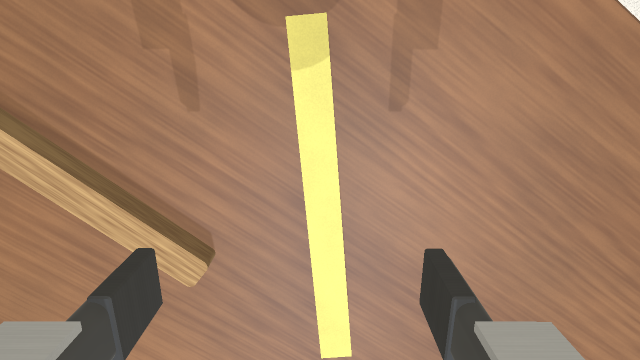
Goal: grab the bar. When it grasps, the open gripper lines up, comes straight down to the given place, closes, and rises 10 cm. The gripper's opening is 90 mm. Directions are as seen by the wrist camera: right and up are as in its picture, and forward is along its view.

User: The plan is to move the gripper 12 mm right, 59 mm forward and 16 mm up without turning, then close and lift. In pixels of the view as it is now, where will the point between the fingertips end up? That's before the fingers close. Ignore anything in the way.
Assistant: (323, 213)

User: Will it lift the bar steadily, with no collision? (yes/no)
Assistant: yes
